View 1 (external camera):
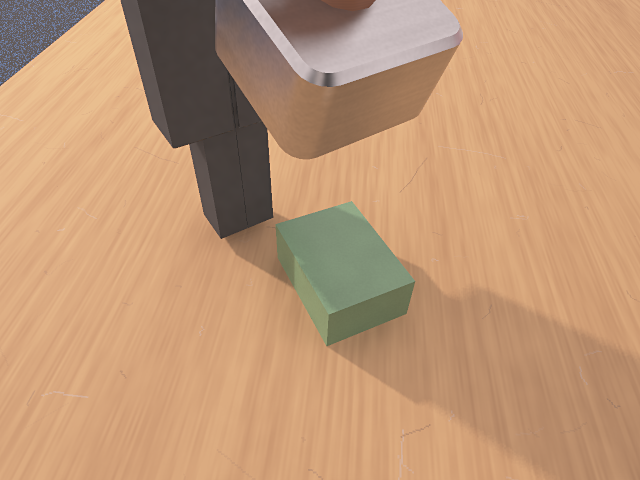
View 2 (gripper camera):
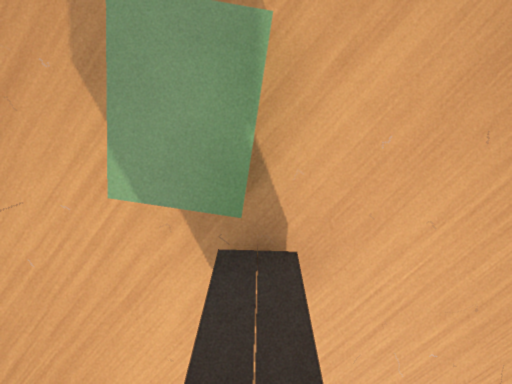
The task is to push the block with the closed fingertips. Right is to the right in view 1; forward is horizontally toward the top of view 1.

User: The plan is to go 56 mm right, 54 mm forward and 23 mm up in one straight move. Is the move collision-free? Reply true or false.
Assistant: true
